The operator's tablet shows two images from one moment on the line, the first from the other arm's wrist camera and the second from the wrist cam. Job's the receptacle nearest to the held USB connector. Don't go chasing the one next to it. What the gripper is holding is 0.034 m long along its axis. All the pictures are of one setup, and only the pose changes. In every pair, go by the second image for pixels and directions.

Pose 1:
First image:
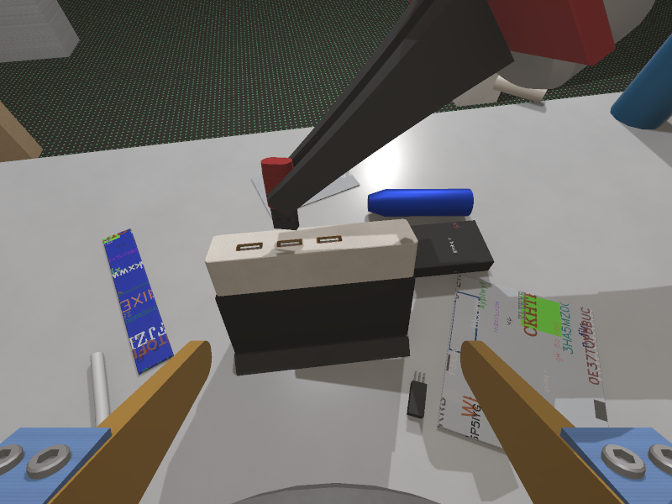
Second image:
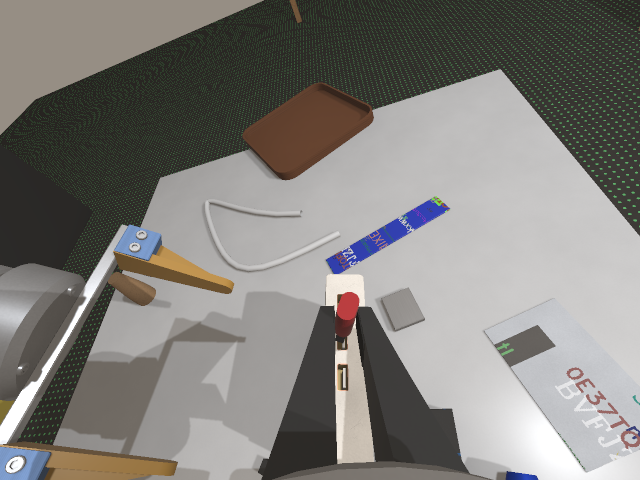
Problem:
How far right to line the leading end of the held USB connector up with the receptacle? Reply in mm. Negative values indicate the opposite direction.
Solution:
0.2
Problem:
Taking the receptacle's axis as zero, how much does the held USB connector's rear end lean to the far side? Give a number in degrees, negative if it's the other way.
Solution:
0.5
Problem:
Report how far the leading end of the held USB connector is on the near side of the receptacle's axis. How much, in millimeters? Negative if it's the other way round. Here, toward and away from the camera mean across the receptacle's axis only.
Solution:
-0.3
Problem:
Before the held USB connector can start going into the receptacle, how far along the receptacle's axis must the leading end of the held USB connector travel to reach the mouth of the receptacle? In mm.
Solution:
9.6 mm

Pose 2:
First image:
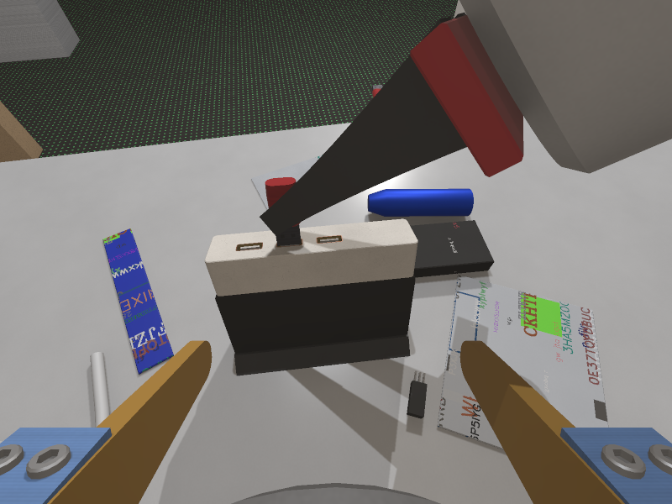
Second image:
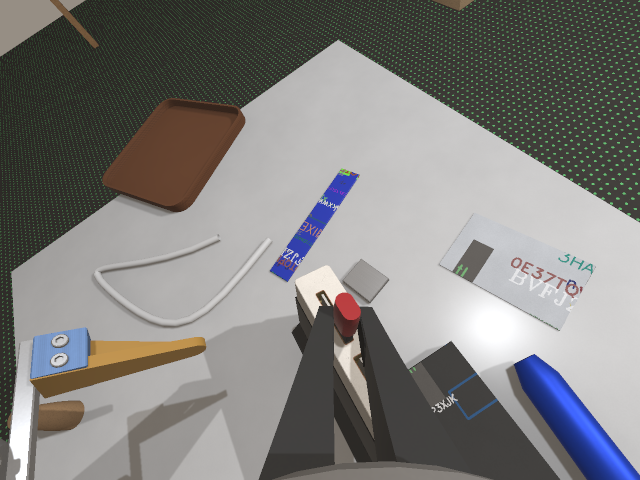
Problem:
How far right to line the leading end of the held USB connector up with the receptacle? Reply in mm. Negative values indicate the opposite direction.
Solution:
0.2
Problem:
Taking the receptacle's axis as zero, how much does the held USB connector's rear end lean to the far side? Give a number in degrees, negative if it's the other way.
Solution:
0.0
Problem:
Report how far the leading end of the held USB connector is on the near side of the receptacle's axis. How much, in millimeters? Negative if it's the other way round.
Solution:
-0.1
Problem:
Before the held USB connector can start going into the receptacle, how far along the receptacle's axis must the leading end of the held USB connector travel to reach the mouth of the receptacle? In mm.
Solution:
0.2 mm
